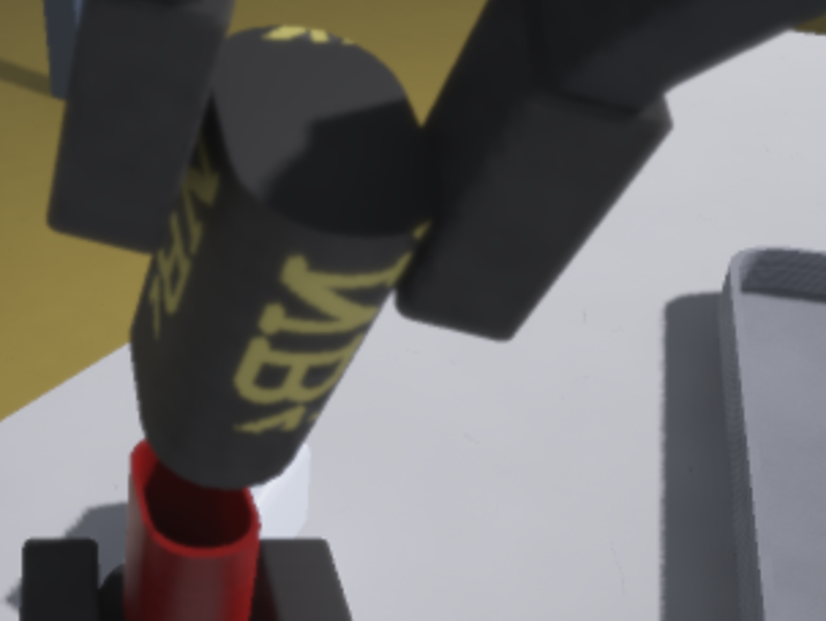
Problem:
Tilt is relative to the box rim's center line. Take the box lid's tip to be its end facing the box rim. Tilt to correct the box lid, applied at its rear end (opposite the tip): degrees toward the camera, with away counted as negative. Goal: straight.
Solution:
-17°

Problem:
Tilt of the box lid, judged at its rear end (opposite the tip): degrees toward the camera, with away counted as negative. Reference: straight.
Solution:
17°

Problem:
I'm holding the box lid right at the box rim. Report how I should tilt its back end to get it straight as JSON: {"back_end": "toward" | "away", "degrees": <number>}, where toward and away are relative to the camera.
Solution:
{"back_end": "away", "degrees": 17}

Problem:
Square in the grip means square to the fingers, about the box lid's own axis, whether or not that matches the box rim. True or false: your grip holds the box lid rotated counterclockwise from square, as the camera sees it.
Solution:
True

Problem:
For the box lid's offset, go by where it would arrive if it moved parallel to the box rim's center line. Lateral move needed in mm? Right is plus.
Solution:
-1 mm

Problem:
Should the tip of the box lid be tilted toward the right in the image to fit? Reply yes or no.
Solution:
yes
